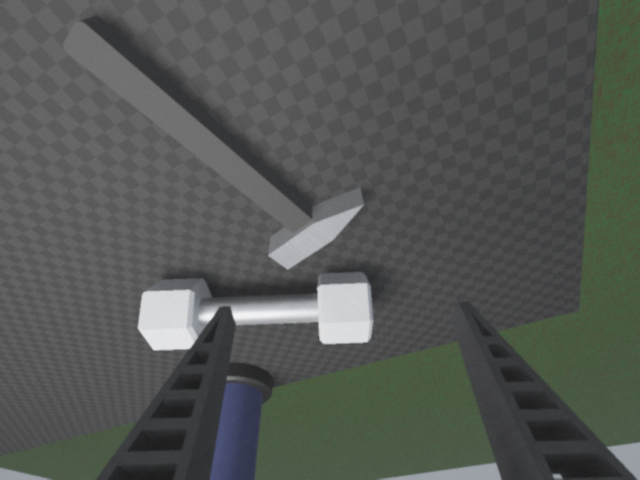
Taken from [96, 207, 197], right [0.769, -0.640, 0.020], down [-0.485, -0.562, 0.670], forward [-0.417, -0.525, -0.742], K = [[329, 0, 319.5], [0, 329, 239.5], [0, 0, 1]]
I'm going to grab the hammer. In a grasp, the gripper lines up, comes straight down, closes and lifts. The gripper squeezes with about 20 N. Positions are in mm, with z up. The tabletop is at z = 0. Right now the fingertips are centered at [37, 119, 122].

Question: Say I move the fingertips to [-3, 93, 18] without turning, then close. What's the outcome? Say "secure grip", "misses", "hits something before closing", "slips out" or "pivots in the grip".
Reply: secure grip

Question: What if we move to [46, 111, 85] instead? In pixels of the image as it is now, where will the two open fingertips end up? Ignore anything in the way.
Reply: [273, 249] and [453, 245]

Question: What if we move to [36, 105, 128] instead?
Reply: [257, 344] and [471, 339]

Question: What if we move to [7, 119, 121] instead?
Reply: [186, 341] and [386, 336]

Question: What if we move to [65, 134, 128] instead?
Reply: [251, 274] and [523, 268]
